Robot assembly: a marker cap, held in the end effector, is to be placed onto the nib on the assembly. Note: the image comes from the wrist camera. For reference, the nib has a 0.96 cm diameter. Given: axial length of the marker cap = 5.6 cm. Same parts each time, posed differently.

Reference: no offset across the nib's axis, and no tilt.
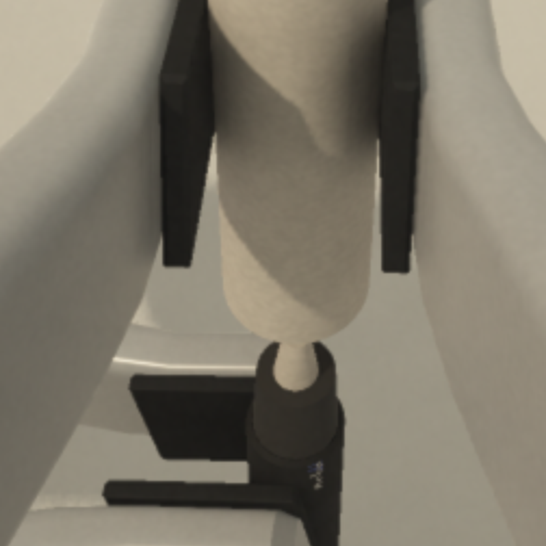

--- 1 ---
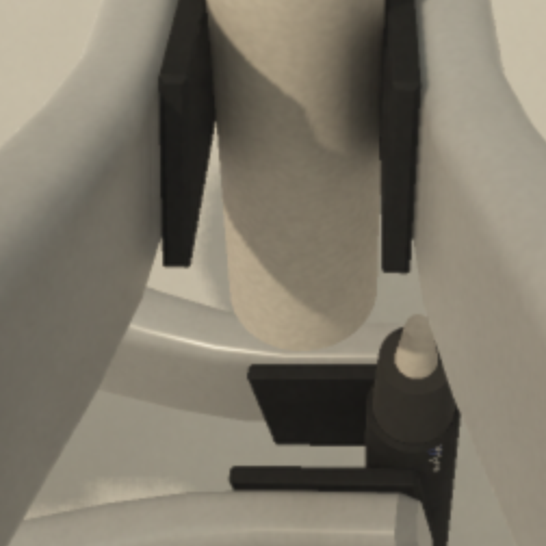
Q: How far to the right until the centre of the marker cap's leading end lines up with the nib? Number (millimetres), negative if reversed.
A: 12
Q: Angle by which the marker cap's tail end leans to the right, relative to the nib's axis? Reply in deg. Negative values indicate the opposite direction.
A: 0
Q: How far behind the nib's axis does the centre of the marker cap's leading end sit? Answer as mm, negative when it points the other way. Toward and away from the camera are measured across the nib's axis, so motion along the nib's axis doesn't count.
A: -5

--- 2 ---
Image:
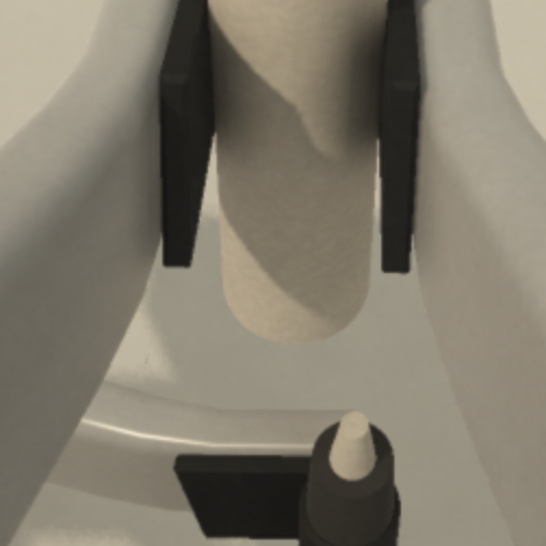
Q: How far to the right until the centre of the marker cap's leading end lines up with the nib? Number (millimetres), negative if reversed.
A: 6
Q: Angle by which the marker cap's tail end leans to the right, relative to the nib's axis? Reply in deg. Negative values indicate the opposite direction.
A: 0
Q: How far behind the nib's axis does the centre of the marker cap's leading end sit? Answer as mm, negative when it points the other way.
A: 9
